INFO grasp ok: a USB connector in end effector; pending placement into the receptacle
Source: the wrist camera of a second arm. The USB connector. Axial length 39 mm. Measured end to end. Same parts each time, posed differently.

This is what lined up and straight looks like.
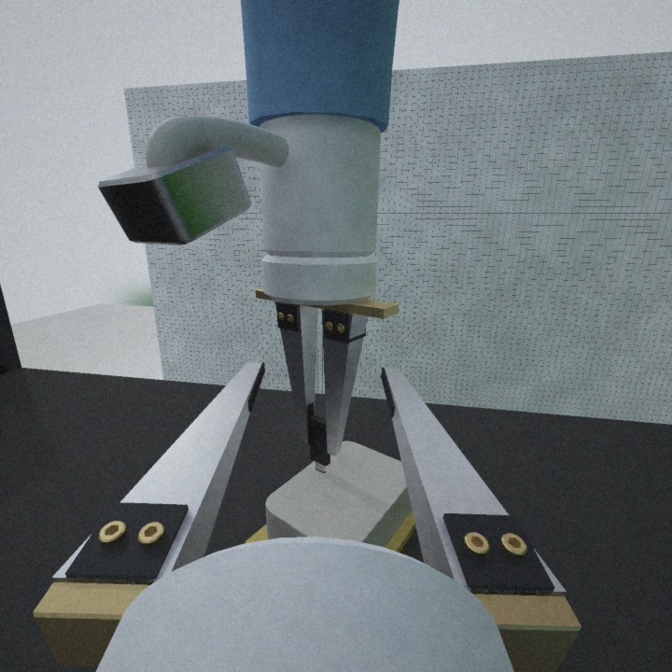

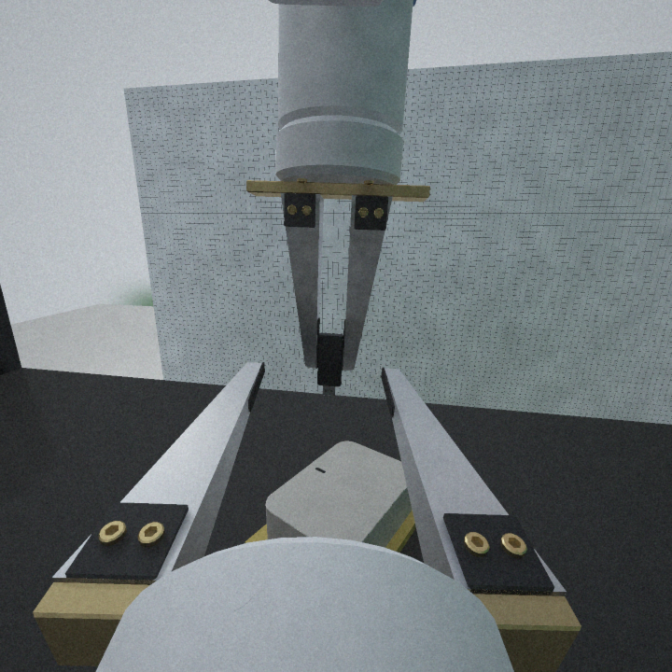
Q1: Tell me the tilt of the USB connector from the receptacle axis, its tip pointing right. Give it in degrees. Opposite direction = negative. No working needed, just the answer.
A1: -2.0

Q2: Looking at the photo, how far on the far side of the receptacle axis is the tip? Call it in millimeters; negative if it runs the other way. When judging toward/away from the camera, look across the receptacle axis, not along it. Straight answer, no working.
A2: -8.1

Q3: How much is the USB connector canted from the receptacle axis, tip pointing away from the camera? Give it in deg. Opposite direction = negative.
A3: -2.2

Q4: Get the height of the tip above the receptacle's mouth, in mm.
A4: 62.0

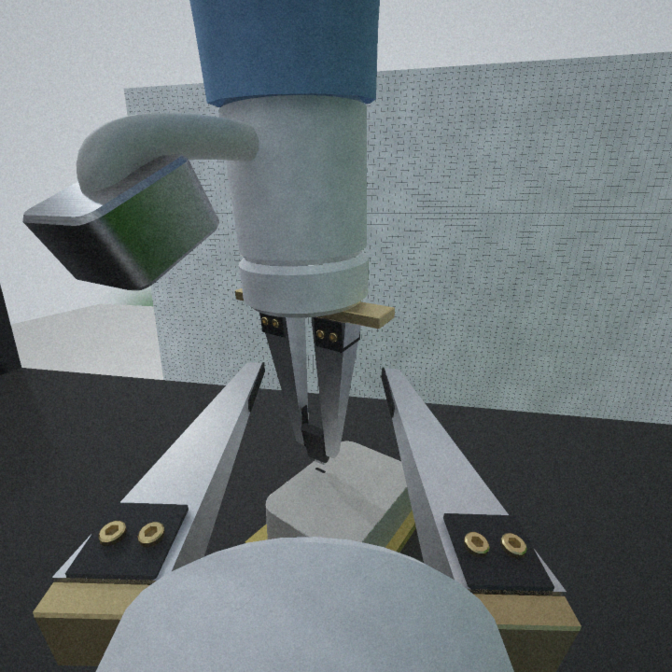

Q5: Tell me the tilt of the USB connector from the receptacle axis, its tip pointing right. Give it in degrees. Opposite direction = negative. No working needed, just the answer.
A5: 7.6

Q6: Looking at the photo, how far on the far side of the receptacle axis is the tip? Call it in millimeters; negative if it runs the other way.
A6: 1.6

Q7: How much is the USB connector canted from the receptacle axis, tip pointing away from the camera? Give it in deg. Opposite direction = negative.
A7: 24.3

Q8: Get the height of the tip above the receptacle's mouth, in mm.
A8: 5.6

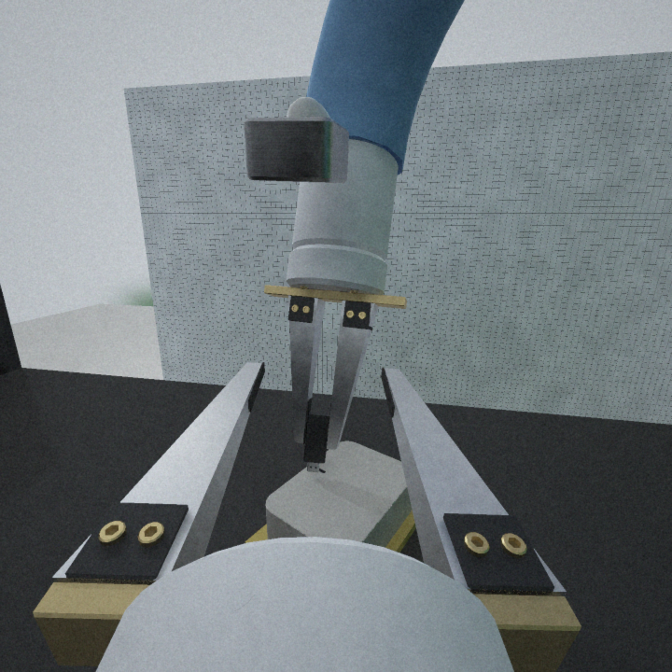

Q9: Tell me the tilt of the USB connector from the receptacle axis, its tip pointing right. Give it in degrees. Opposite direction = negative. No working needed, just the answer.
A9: -7.2

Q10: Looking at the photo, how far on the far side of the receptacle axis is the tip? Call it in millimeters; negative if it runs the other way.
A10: -6.2

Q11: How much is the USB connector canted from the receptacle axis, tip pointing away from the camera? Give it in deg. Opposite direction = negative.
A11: -16.2

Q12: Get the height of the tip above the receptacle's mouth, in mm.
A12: 3.8
